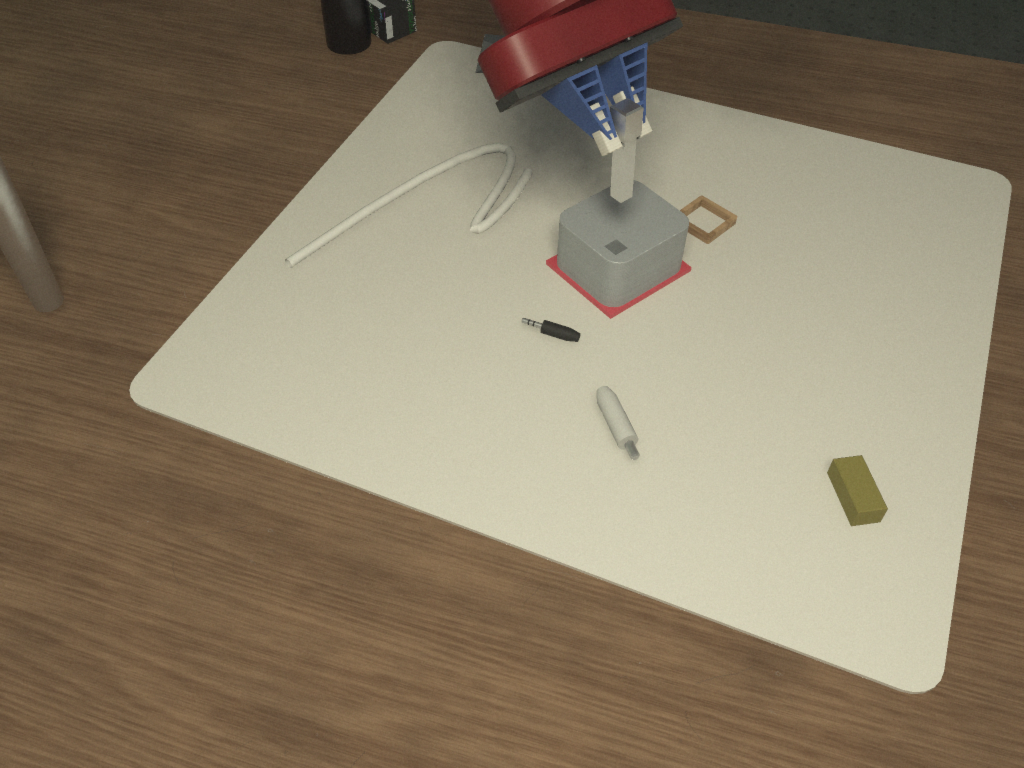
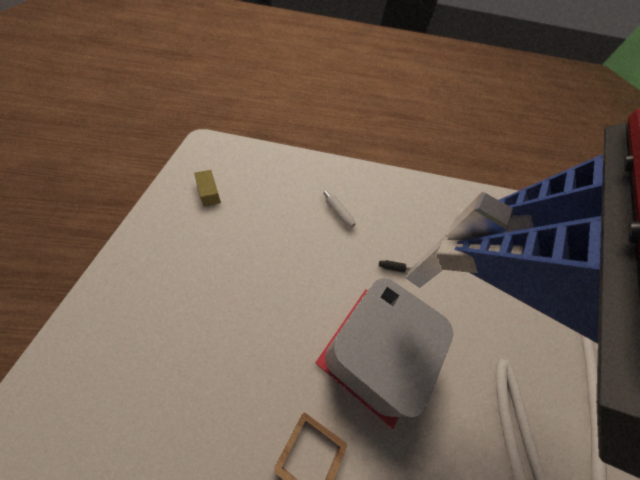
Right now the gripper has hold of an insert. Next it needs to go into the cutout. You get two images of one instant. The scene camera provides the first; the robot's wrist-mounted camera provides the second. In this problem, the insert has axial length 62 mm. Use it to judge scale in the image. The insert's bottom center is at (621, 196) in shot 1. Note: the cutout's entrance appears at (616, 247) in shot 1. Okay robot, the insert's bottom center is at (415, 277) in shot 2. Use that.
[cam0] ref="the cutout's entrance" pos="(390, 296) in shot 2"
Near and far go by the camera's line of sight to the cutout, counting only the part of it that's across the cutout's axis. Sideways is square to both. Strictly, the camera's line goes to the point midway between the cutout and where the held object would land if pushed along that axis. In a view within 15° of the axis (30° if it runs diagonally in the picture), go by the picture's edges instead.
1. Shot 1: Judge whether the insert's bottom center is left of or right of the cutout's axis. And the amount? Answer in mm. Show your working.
Bottom at (621, 196), cutout at (616, 247)
Gap along the axis ≈ 36.6 mm
Pushed straight in, it lands at (615, 243)
Its miss has a component of 0.9 px left
Scale that way ≈ 1.63 px/mm
Offset = 0.9 / 1.63 = 0.6 mm
Answer: 0.6 mm left

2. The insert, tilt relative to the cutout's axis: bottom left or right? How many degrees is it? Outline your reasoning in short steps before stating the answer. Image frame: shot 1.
Bottom at (621, 196)
50 mm back along its center line: (625, 124)
If it were straight, that would be at (630, 124)
The difference has a component of 4.4 px left
At about 1.83 px/mm, that's 4.4 / 1.83 = 2.4 mm
Its tail end leans asin(2.4 / 50) = 3° that way, so its bottom points right
Answer: 3° right

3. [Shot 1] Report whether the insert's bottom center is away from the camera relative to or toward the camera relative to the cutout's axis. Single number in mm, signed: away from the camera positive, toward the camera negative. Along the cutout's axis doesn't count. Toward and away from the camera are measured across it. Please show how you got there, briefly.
Shot 1: bottom at (621, 196), cutout at (616, 247)
Shot 2: bottom at (415, 277), cutout at (390, 296)
Let g be the gap along the axis, d the offset away from shot 1's camera, and s the offset to the right in shot 1
s ≈ -0.5 mm
In shot 1 it looks 29.4 mm out along the axis: 0.75 g + 0.66 d = 29.4
In shot 2 it looks 17.4 mm out along the axis: 0.5 g - 0.51 d - 0.7 s = 17.4
Solving: g = 36.8 mm, d = 2.7 mm
Answer: +2.7
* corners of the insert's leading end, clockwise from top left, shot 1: (611, 196), (621, 190), (630, 197), (620, 203)
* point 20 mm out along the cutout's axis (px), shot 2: (401, 284)
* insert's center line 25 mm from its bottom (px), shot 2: (439, 256)
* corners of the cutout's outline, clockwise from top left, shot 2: (386, 286), (399, 295), (393, 306), (380, 297)
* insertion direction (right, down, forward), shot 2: [-0.13, 0.56, 0.82]
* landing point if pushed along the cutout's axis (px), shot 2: (391, 300)

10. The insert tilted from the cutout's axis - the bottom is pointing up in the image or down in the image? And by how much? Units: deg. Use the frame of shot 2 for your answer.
2° up
